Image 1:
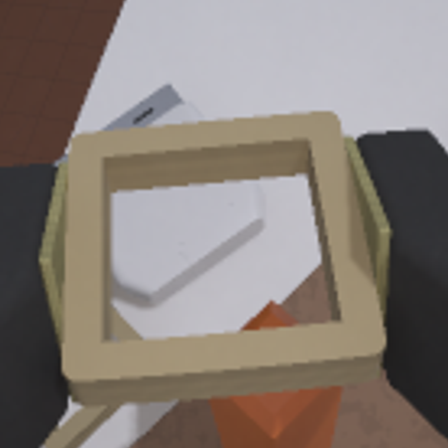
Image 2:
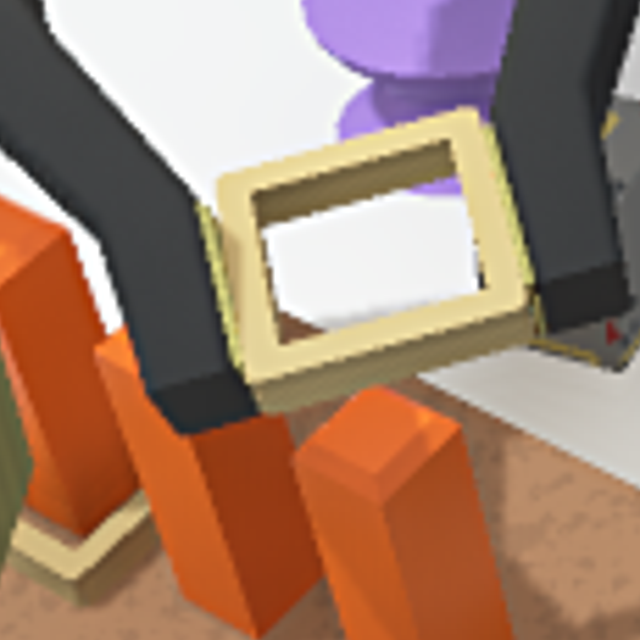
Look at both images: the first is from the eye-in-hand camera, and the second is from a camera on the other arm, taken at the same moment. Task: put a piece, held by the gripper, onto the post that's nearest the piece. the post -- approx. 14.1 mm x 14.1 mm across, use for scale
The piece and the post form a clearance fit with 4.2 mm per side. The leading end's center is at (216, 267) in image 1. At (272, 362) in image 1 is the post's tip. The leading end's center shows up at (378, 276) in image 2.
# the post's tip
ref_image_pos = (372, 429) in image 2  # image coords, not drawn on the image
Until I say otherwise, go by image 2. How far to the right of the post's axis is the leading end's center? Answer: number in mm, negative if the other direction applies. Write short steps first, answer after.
Leading end at (378, 276), post at (372, 429)
Gap along the axis ≈ 25.3 mm
Pushed straight on, it lands at (420, 432)
Its miss has a component of 45.1 px right
Scale that way ≈ 8.8 px/mm
Offset = 45.1 / 8.8 = 5.1 mm
Answer: +5.1
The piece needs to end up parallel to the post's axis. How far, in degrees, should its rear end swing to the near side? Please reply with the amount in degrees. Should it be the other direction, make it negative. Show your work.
Leading end at (378, 276)
10 mm back along its center line: (358, 217)
If it were straight, that would be at (360, 209)
The difference has a component of 6.7 px to the near side
At about 6.2 px/mm, that's 6.7 / 6.2 = 1.1 mm
Its rear end leans asin(1.1 / 10) = 6° that way, so its leading end points to the far side
Answer: -6
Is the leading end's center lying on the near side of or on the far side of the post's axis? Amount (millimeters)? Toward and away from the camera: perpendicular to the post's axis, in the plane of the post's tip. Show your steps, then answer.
Image 2: leading end at (378, 276), post at (372, 429)
Image 1: leading end at (216, 267), post at (272, 362)
Let g be the gap along the axis, d the offset away from image 2's camera, and s the offset to the right in image 2
s ≈ 5.1 mm
In image 2 it looks 15.8 mm out along the axis: 0.7 g + 0.71 d - 0.01 s = 15.8
In image 1 it looks 10.4 mm out along the axis: 0.33 g - 0.94 d - 0.09 s = 10.4
Solving: g = 25.3 mm, d = -2.7 mm
Answer: 2.7 mm to the near side
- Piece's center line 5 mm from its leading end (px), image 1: (214, 240)
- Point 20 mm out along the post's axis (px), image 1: (269, 302)
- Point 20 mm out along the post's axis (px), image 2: (337, 306)
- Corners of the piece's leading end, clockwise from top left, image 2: (226, 213), (486, 142), (539, 342), (262, 420)
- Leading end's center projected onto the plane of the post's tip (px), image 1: (231, 349)
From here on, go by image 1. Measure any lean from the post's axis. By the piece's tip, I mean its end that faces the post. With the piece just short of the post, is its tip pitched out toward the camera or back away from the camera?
Out toward the camera
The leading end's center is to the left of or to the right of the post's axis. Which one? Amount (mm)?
5.2 mm left
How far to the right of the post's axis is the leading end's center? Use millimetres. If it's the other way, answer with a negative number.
-5.2
